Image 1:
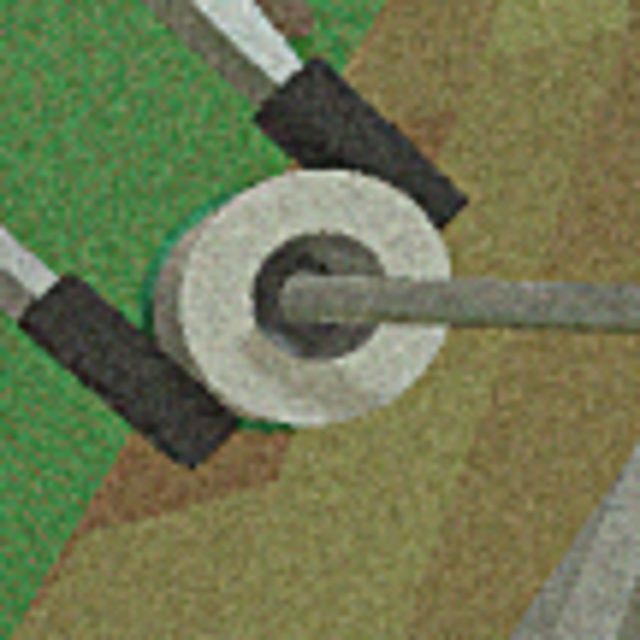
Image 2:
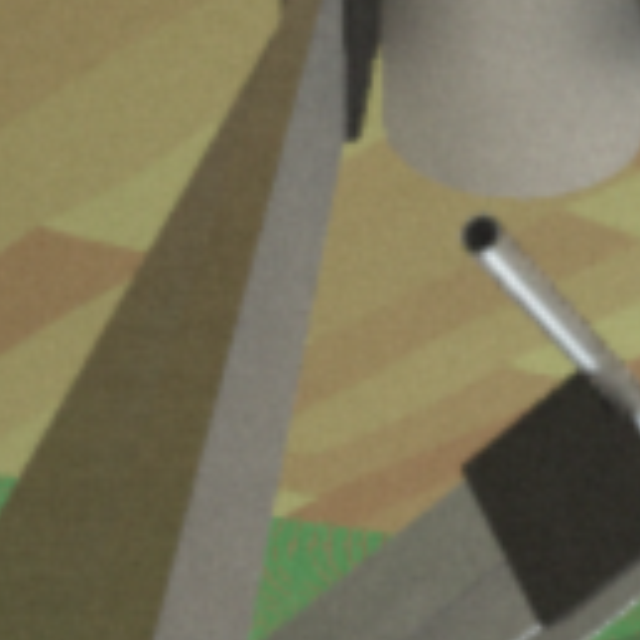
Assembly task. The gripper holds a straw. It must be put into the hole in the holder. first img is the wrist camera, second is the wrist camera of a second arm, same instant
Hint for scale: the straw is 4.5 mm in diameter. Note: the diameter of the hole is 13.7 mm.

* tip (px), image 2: (480, 233)
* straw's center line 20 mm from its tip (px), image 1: (456, 303)
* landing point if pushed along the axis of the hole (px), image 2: (481, 128)

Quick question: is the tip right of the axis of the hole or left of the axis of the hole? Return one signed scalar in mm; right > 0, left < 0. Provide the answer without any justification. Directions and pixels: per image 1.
-4.0

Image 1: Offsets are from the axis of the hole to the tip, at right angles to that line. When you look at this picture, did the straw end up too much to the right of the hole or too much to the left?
left
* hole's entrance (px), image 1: (321, 295)
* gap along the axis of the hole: 12.9 mm
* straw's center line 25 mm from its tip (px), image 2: (556, 317)
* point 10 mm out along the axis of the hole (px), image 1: (338, 291)
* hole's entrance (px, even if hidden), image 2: (514, 114)
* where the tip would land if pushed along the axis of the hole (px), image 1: (279, 302)
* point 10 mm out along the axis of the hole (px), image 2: (513, 195)
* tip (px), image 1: (298, 297)

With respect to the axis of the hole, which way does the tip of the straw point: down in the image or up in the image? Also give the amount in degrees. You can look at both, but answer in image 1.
3° up

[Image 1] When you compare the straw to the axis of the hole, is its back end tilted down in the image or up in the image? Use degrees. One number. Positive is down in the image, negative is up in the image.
3

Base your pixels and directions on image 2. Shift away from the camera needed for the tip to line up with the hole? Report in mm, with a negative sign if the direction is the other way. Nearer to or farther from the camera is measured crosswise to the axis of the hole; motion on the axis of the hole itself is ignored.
2.5

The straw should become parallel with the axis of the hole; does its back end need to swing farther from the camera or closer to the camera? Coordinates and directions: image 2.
closer
